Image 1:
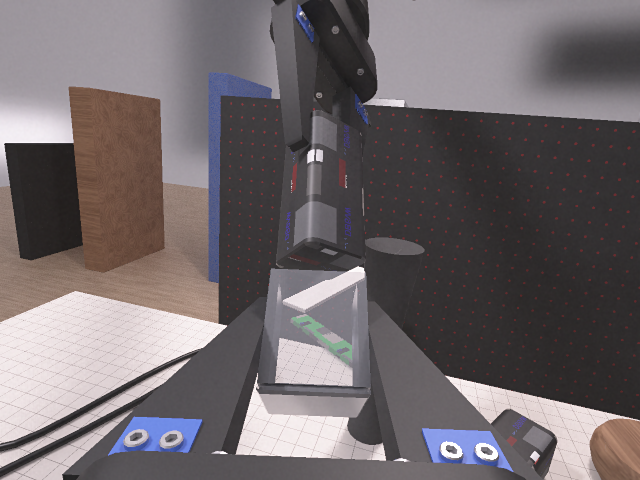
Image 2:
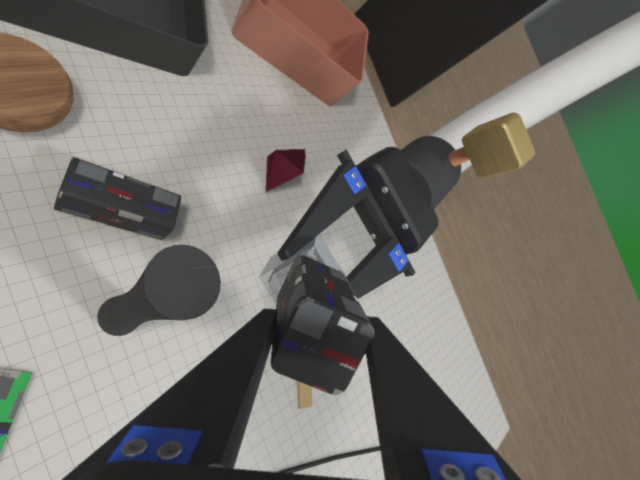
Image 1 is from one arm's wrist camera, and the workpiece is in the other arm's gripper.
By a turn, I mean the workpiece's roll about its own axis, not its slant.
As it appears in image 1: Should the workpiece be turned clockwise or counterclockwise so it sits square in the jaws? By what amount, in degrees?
22° clockwise
